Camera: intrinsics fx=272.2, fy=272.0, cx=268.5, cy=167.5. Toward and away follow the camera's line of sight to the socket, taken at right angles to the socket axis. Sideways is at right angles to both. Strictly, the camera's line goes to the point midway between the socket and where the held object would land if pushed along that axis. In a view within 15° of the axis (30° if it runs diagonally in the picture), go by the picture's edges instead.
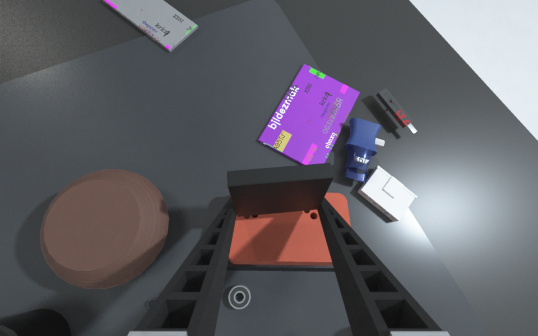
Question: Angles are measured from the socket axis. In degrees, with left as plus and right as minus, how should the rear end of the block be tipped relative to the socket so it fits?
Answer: -5°
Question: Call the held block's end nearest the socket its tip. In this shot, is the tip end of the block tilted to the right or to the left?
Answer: It's tilted to the right.
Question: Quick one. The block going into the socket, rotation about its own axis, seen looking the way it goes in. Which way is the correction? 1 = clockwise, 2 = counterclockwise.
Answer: 1
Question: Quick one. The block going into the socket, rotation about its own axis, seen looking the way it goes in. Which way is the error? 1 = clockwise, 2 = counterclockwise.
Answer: 2
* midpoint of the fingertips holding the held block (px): (277,202)
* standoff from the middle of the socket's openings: 2.5 mm
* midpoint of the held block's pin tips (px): (276,213)
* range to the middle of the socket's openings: 20.3 cm
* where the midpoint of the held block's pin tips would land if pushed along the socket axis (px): (276,214)
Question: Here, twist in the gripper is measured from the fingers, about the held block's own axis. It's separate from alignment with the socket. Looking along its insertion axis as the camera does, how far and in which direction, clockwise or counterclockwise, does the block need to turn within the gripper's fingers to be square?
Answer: It needs to turn 5° clockwise in the fingers.
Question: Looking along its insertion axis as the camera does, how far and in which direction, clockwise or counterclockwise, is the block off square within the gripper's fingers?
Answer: It's 5° counterclockwise off square in the fingers.
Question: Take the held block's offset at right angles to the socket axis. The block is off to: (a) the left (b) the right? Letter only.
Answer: a
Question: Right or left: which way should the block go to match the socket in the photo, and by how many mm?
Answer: Right, 5.4 mm
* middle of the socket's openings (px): (284,214)
